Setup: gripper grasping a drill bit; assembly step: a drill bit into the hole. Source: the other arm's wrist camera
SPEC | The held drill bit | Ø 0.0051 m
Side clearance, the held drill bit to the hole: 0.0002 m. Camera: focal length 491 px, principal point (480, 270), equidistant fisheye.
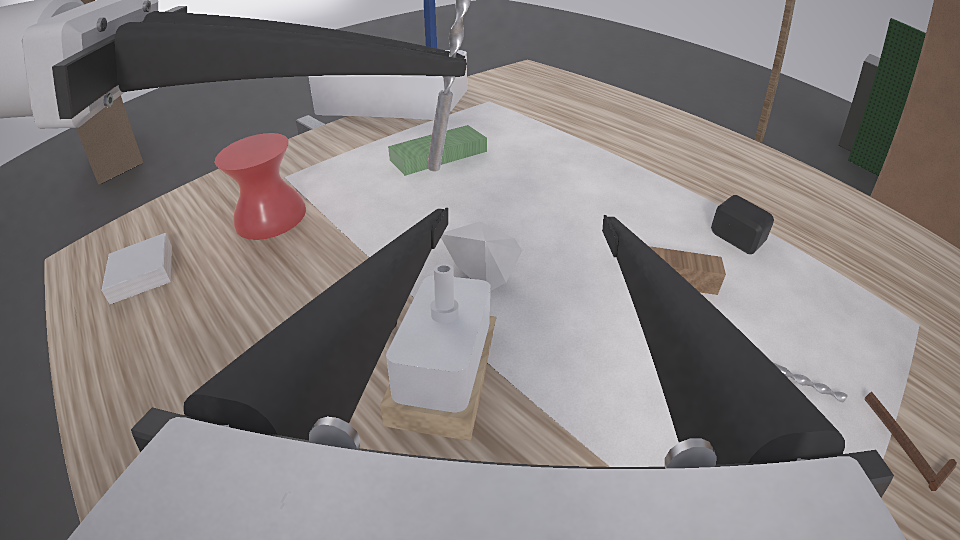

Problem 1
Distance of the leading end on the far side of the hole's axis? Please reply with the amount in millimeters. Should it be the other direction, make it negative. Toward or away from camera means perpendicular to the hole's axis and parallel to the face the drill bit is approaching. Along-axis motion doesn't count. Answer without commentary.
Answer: 2.5
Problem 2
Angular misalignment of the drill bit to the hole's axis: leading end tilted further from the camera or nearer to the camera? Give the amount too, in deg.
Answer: further, 7°
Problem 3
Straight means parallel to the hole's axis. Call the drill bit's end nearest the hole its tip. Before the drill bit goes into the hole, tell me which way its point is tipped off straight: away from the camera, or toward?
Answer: Away
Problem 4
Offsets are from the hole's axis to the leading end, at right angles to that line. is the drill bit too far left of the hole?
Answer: yes
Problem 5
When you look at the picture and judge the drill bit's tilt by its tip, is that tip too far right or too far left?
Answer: The tip is too far left.
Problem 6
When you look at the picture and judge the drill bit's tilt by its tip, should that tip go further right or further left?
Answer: The tip should go further right.
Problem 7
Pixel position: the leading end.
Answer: (433, 168)
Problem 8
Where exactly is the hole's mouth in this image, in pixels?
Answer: (443, 268)
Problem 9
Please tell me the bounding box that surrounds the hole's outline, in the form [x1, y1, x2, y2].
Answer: [437, 265, 450, 272]
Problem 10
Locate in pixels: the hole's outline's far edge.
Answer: (443, 265)
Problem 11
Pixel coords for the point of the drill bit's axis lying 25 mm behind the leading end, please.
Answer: (443, 108)
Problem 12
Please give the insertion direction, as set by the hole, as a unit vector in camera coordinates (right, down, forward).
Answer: [-0.02, 0.86, 0.51]
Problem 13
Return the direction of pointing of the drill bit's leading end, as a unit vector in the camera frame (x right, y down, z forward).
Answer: [-0.19, 0.78, 0.60]
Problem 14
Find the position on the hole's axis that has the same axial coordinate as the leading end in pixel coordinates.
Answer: (442, 170)
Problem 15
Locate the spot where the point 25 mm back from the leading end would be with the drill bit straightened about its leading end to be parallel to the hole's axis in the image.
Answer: (432, 105)
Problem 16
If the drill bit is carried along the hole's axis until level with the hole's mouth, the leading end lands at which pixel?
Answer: (435, 266)
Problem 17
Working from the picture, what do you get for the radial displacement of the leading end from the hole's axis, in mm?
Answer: 4.2 mm
